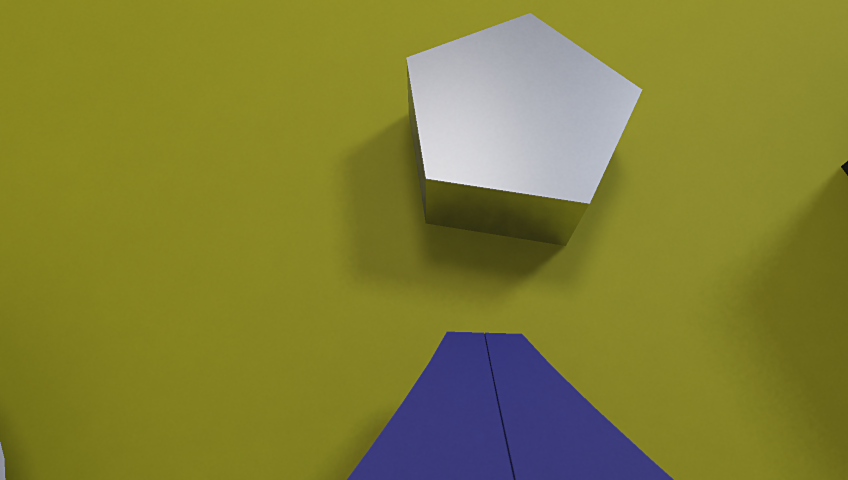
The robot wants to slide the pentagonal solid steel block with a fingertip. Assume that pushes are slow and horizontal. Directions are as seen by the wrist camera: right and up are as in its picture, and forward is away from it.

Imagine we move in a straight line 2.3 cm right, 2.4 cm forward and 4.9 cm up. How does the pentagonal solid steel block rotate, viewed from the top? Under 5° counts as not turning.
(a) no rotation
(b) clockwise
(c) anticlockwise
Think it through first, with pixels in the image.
The push goes from [482, 351] to [573, 115].
In the image, it goes mostly up.
The center of mass is at [511, 131]. Projected to the push's height, it's at [513, 122].
The push's line passes right of the center of mass.
Pushing up, right of the center of mass, turns it counterclockwise.
Answer: c
